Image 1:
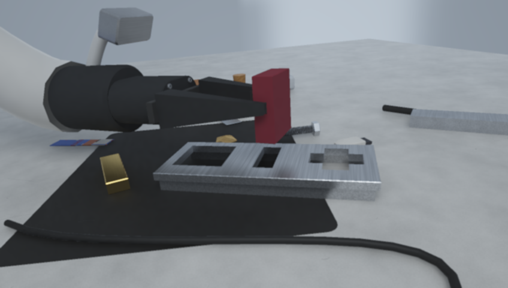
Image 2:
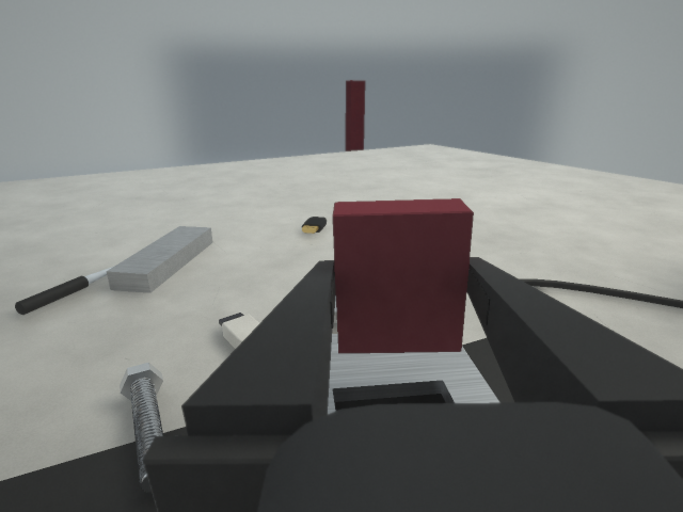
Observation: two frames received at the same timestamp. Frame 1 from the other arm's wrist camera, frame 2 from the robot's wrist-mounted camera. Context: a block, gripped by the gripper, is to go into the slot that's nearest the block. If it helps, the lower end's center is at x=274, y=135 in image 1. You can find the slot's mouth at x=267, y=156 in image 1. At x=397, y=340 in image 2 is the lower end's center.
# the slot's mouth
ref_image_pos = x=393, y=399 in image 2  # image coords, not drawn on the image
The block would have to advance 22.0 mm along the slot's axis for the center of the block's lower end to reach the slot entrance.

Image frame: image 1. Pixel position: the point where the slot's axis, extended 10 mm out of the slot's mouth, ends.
x=267, y=146

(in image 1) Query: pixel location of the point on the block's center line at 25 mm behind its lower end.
x=273, y=107

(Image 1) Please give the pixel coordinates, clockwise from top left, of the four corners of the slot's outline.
x=263, y=147, x=281, y=147, x=272, y=168, x=252, y=167

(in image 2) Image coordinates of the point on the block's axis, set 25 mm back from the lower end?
x=398, y=284

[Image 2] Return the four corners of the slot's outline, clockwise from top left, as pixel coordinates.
x=332, y=388, x=442, y=380, x=458, y=410, x=336, y=420

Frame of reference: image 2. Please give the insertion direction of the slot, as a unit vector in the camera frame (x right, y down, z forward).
[0.00, 0.93, 0.38]

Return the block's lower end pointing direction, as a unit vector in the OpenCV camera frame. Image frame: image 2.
[0.03, 0.92, 0.38]

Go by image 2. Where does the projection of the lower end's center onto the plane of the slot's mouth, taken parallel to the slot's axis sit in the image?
x=394, y=385

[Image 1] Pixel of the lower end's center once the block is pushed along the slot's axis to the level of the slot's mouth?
x=275, y=158

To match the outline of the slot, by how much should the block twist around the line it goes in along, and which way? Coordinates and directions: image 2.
Anticlockwise, 8°.

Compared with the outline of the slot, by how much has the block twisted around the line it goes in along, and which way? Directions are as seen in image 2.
Clockwise, 8°.

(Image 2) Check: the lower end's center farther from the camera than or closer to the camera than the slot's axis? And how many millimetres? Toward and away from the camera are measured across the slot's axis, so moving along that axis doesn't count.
8.5 mm farther

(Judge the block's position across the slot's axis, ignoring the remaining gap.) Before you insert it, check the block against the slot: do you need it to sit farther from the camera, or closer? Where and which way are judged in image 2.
Closer

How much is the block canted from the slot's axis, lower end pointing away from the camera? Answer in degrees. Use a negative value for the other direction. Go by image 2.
0

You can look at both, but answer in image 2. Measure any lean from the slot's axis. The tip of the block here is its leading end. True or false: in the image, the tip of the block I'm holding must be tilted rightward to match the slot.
False

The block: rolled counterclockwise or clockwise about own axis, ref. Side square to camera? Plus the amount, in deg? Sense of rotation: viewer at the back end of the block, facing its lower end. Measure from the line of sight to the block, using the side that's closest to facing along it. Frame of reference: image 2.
6° counterclockwise
